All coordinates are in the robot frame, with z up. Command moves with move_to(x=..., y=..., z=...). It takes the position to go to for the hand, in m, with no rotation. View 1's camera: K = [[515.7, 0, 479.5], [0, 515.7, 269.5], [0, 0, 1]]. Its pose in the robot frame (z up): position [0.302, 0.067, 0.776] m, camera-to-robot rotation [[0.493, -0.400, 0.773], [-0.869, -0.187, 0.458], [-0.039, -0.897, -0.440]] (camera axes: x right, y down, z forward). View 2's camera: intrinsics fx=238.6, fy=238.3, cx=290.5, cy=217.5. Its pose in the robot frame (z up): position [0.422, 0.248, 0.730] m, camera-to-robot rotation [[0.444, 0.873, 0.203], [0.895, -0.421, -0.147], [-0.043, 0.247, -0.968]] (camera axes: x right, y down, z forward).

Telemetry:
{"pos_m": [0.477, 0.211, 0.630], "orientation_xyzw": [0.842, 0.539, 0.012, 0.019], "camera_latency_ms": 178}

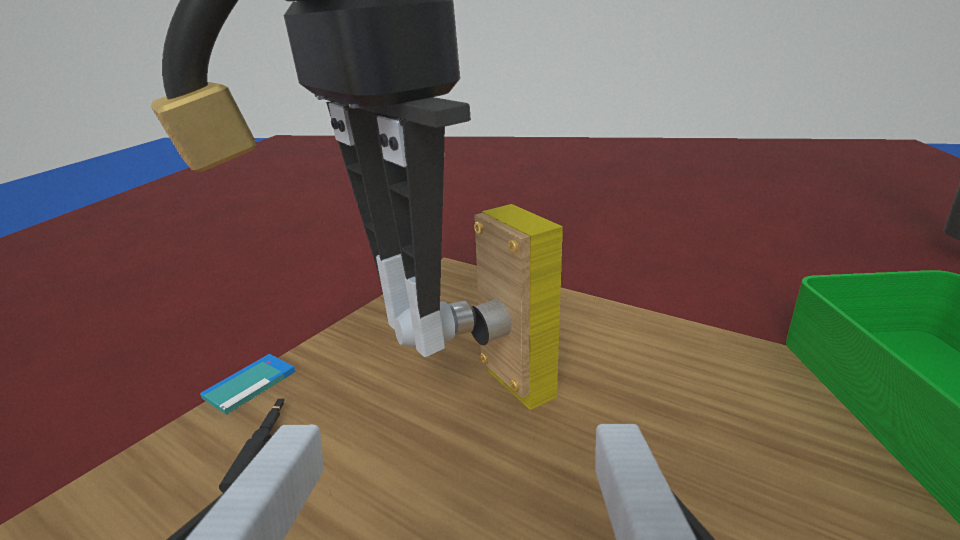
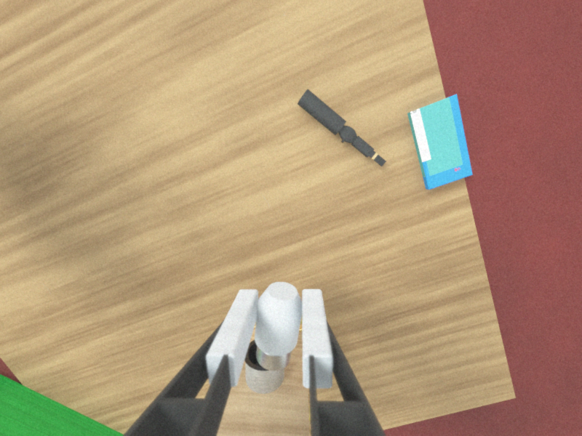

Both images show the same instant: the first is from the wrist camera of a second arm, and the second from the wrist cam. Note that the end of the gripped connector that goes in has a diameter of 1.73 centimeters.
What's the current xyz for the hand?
[0.477, 0.211, 0.630]
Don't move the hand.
move_to(x=0.477, y=0.211, z=0.630)
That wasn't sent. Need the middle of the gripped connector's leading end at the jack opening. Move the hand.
move_to(x=0.476, y=0.206, z=0.626)
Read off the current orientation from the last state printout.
[0.842, 0.539, 0.012, 0.019]
